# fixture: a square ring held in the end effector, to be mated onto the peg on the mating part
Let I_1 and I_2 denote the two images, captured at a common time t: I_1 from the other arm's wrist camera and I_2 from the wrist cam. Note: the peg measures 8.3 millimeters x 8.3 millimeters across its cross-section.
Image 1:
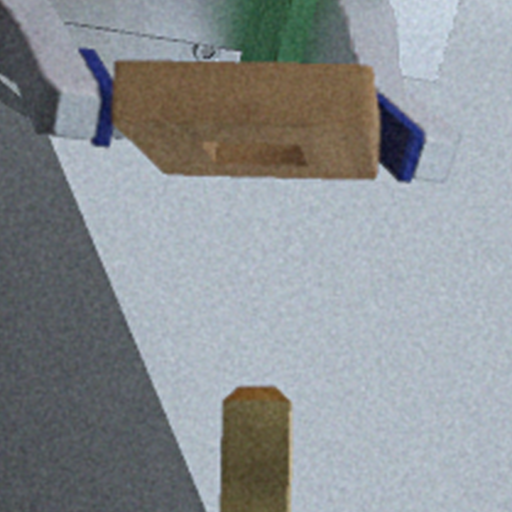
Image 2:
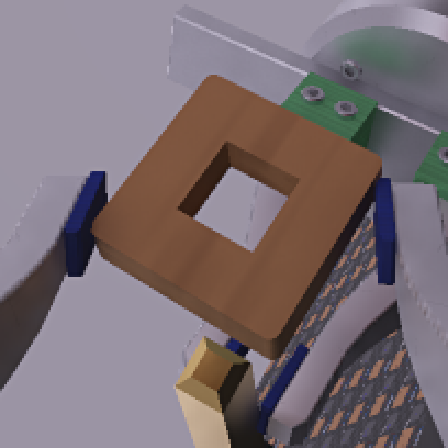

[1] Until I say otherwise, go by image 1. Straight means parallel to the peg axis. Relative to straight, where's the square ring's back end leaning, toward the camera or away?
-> It's leaning toward the camera.

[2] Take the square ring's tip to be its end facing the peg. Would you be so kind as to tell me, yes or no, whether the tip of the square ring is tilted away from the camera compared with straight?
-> Yes

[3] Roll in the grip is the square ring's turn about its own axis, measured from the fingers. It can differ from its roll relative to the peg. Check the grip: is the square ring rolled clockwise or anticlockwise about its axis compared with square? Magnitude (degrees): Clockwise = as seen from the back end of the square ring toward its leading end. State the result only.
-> 29° clockwise

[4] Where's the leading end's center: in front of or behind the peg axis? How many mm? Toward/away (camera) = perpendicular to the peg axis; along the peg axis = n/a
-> 12.3 mm in front

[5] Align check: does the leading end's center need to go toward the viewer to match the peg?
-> No

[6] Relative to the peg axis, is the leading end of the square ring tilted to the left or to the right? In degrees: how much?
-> 1° left

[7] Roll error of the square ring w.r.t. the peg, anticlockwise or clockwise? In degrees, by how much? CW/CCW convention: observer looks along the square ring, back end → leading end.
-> 3° clockwise

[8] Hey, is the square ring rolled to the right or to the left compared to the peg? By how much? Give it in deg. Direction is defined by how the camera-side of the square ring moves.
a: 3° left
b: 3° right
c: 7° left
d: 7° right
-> a
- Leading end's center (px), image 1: (255, 154)
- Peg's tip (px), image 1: (258, 386)
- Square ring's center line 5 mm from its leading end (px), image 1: (257, 112)
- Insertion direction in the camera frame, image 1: [-0.01, 1.00, -0.10]
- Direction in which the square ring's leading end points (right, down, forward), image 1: [-0.04, 1.00, -0.07]
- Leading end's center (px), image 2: (242, 219)
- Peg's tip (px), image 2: (212, 370)
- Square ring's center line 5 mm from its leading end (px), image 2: (240, 200)
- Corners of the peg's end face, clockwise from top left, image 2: (207, 348), (233, 363), (217, 391), (190, 376)
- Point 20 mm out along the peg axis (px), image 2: (199, 319)
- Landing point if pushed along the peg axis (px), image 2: (253, 295)
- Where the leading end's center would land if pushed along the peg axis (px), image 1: (251, 381)
